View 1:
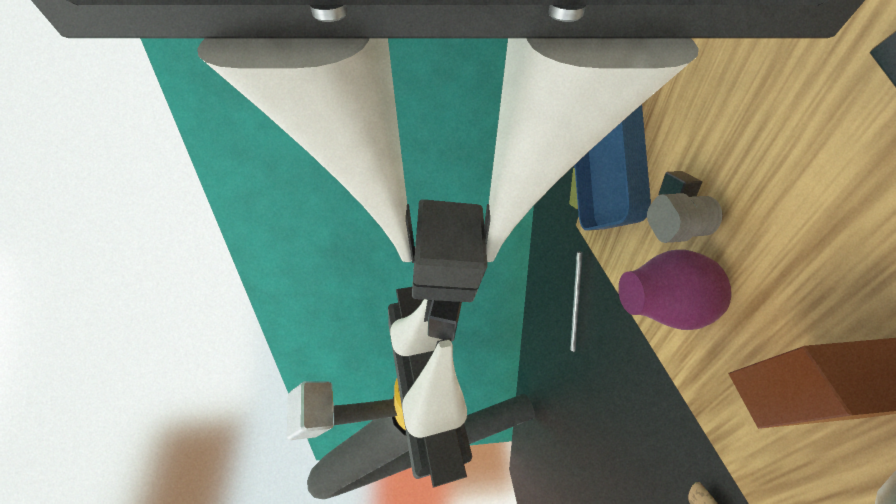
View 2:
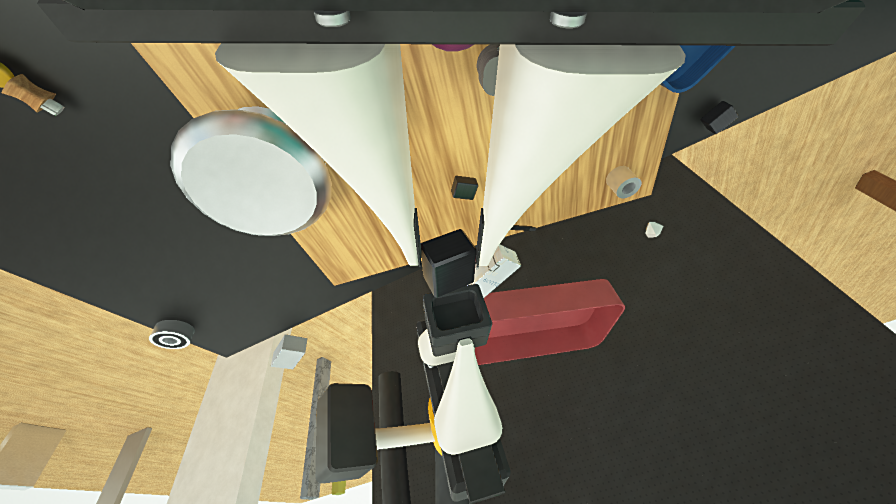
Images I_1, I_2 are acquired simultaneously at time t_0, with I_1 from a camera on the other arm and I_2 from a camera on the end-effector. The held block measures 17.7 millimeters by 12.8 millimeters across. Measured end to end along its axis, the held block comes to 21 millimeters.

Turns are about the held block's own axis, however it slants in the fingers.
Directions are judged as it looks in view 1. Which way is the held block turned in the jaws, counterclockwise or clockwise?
Clockwise
